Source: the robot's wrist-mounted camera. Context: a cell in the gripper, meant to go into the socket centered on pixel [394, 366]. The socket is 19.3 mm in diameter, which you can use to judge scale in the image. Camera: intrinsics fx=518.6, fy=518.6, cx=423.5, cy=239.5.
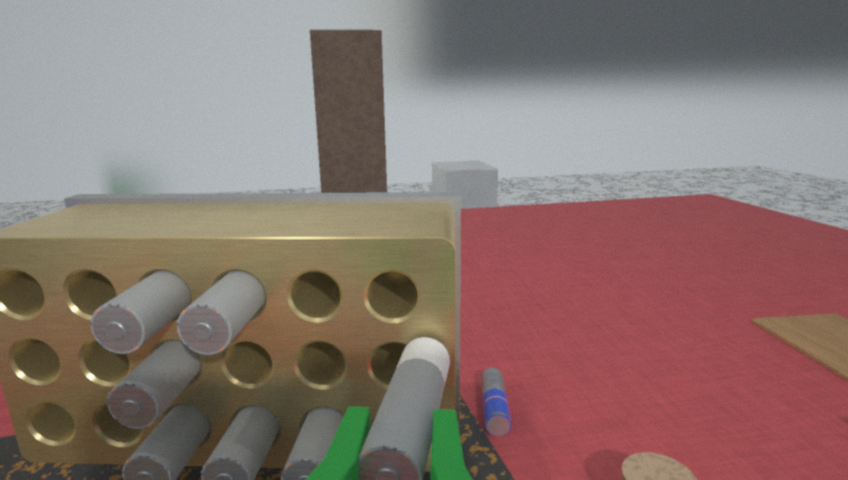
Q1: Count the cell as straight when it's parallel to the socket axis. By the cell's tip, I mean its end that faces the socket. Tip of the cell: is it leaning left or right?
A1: Right.
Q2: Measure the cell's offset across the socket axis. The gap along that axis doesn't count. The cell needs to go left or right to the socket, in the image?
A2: Left
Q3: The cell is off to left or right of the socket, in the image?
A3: Right
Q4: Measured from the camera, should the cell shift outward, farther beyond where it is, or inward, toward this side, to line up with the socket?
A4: Outward
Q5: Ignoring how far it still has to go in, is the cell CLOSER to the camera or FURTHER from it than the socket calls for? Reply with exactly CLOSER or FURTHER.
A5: CLOSER
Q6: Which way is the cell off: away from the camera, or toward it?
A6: toward
